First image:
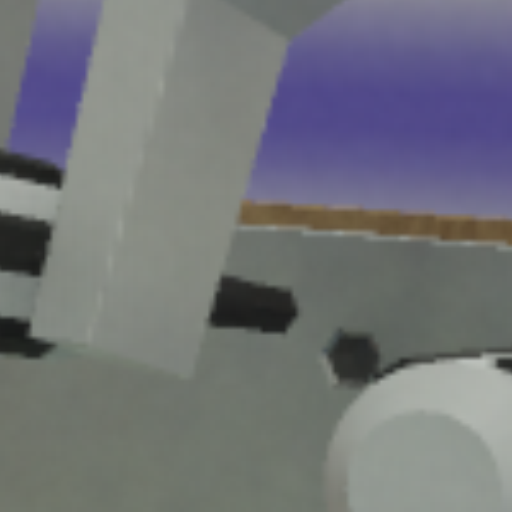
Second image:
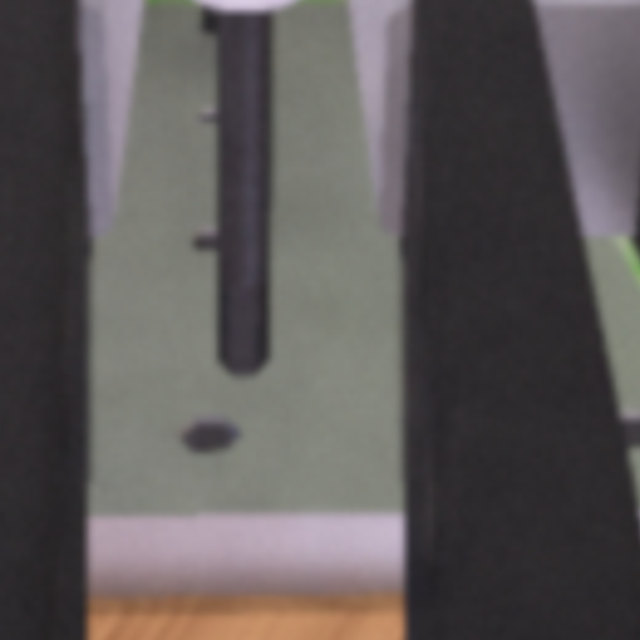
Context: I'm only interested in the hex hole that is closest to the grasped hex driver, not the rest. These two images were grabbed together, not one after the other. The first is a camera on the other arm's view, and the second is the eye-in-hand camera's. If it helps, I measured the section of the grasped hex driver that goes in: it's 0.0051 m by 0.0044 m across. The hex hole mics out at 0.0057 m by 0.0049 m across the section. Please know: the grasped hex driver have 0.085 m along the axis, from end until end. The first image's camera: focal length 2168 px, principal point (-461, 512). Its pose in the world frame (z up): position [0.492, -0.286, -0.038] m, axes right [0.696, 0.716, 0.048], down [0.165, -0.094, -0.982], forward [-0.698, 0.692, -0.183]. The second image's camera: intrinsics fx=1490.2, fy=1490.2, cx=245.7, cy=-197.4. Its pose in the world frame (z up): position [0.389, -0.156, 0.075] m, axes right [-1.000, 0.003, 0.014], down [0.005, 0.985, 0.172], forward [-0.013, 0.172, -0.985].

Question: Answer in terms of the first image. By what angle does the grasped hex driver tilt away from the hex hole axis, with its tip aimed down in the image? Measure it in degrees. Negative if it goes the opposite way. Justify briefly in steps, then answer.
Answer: Tip at (276, 311)
30 mm back along its center line: (121, 282)
If it were straight, that would be at (119, 321)
The difference has a component of 38.2 px up in the image
At about 10.99 px/mm, that's 38.2 / 10.99 = 3.5 mm
Its tail end leans asin(3.5 / 30) = 7° that way, so its tip points down in the image
=> 7

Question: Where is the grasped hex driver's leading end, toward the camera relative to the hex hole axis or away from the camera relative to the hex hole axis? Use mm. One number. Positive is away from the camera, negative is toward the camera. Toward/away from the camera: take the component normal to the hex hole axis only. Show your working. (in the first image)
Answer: The first image: tip at (276, 311), hex hole at (350, 358)
The second image: tip at (243, 362), hex hole at (208, 433)
Let g be the gap along the axis, d the offset away from the first image's camera, and s the offset downward in the first image
s ≈ -5.5 mm
In the first image it looks 6.6 mm out along the axis: 0.43 g + 0.9 d + 0.02 s = 6.6
In the second image it looks 6.1 mm out along the axis: 0.84 g + 0.09 d + 0.53 s = 6.1
Solving: g = 10.5 mm, d = 2.5 mm
=> 2.5

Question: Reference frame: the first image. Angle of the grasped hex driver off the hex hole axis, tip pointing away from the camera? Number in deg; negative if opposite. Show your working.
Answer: Tip at (276, 311)
30 mm back along its center line: (121, 282)
If it were straight, that would be at (119, 321)
The difference has a component of 4.2 px toward the camera
At about 9.76 px/mm, that's 4.2 / 9.76 = 0.4 mm
Its tail end leans asin(0.4 / 30) = 1° that way, so its tip points away from the camera
=> 1
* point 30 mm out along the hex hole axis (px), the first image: (204, 373)
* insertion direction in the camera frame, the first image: [0.72, -0.09, 0.69]
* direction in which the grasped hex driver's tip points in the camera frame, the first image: [0.71, 0.02, 0.70]
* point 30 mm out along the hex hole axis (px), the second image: (206, 146)
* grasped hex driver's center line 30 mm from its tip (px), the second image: (244, 74)
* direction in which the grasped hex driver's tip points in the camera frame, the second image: [-0.01, 0.96, 0.29]
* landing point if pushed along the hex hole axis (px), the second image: (243, 463)
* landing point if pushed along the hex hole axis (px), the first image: (325, 308)

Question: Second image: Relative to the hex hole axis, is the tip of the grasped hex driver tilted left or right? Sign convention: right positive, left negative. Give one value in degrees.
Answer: 0
